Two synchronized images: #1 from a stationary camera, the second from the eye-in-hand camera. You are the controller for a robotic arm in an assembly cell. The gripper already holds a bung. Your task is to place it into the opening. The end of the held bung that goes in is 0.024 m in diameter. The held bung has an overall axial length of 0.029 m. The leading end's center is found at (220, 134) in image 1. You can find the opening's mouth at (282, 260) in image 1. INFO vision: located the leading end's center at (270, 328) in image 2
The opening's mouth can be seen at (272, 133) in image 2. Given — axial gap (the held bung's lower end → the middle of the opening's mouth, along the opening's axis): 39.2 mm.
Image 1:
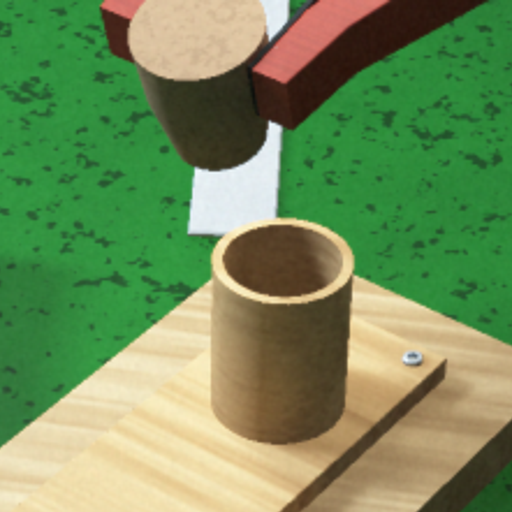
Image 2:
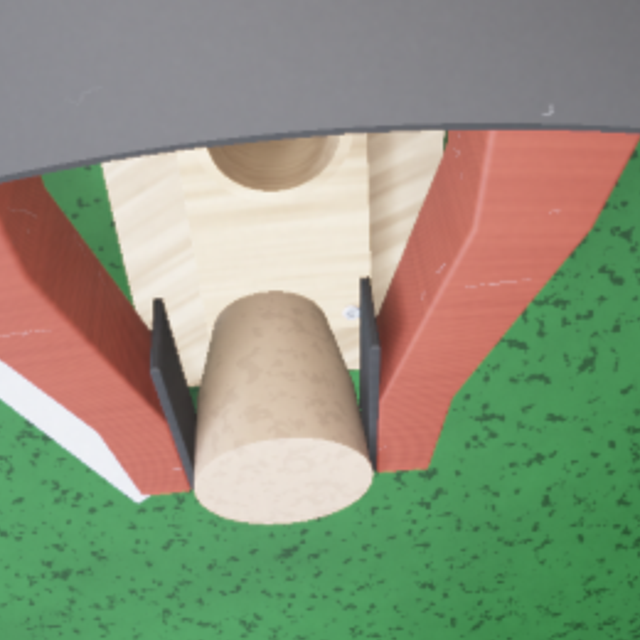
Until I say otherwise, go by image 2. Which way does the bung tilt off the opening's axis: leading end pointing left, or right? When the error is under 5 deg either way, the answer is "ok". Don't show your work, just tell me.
ok

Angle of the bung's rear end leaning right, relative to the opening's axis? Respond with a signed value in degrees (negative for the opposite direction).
1

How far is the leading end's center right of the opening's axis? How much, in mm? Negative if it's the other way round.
-2

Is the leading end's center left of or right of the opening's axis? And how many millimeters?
Left, 2 mm

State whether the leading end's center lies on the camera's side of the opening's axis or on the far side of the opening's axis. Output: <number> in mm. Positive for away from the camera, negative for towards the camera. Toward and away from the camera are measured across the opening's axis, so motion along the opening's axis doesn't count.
18

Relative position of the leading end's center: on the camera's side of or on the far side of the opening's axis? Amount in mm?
Far side, 18 mm

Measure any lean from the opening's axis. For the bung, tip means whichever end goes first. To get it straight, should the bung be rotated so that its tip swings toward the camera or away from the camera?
Away from the camera

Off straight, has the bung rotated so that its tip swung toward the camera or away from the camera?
Toward the camera

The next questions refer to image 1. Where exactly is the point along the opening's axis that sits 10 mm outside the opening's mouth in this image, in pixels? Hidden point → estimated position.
(284, 220)

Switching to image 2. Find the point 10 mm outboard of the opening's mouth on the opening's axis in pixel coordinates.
(273, 153)

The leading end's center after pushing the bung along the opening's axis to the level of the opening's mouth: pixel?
(265, 218)

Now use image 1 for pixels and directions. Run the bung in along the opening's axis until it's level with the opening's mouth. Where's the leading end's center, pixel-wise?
(218, 297)
